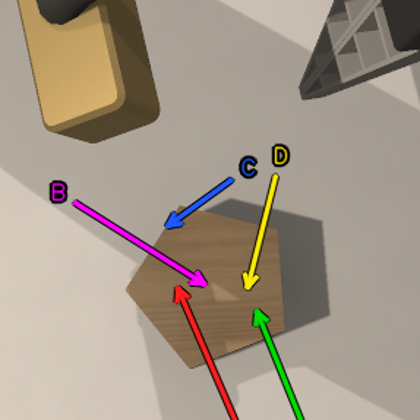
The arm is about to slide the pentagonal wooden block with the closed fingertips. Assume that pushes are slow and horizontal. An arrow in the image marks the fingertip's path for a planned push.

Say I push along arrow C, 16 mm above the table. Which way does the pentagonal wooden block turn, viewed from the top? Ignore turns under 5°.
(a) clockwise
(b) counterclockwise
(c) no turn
b
